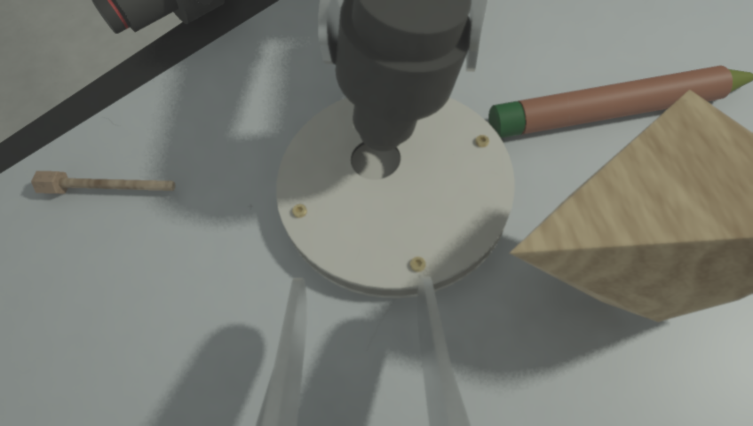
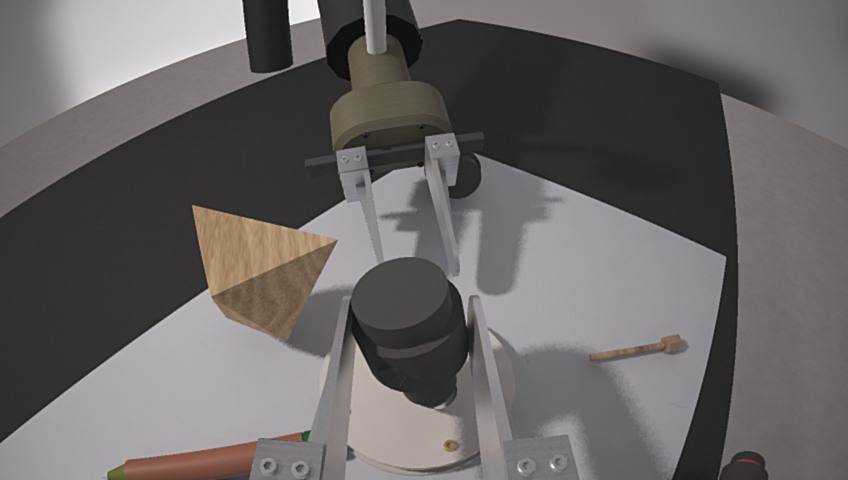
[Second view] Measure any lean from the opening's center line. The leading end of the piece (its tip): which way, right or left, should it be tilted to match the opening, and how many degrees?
Left, 11.2°
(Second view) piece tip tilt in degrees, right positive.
11.2
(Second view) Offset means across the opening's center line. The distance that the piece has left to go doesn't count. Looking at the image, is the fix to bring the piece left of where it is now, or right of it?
The fix is to bring it right.
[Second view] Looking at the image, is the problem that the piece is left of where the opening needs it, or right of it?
It's left of it.
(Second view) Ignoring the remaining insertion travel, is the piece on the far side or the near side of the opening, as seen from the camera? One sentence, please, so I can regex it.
It is on the near side.
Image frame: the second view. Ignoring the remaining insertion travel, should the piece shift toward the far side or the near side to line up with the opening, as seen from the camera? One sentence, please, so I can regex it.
It should shift toward the far side.
